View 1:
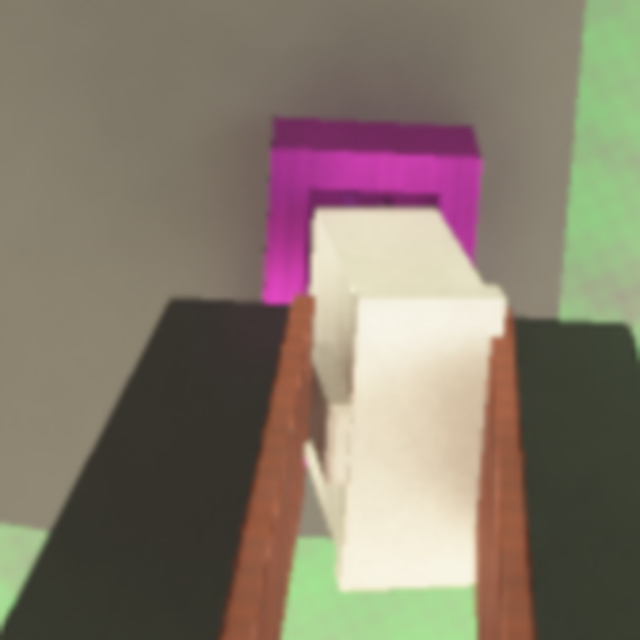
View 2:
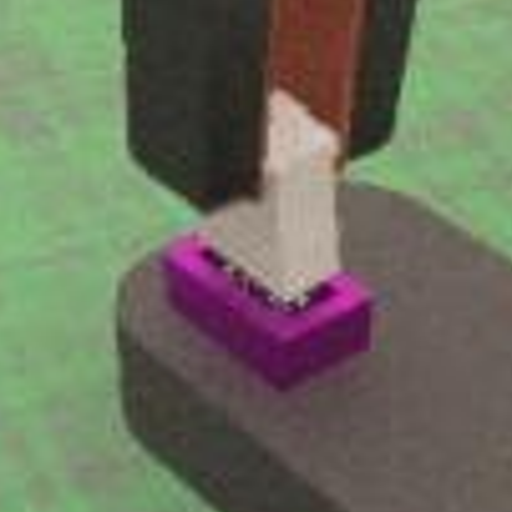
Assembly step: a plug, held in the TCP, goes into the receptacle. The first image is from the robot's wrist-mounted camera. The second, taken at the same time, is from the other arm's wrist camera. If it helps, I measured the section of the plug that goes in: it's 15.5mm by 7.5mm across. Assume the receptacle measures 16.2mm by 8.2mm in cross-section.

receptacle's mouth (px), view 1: (367, 311)
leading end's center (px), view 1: (368, 326)
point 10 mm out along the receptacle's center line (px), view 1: (371, 371)
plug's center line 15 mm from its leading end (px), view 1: (410, 419)
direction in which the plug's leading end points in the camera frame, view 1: [-0.26, -0.24, 0.94]
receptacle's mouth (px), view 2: (266, 273)
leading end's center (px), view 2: (267, 254)
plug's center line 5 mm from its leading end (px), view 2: (263, 220)
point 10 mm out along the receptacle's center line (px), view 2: (268, 198)
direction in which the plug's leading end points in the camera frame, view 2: [0.06, 0.63, 0.77]
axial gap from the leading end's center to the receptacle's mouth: 2.5 mm
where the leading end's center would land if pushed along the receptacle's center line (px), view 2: (266, 273)
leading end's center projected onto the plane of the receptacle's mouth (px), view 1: (367, 311)
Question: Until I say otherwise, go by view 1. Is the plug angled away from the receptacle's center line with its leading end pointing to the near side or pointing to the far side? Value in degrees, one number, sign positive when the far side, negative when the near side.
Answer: 0
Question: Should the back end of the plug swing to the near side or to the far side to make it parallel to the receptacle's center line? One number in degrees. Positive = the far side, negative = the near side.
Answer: 0
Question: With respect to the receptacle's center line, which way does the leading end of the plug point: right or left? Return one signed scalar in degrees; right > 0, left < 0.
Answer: -8
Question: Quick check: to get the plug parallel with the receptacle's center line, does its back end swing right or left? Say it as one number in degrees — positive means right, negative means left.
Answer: -8
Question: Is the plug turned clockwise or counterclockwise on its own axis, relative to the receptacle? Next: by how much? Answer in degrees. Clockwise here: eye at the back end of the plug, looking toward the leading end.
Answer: 0 degrees
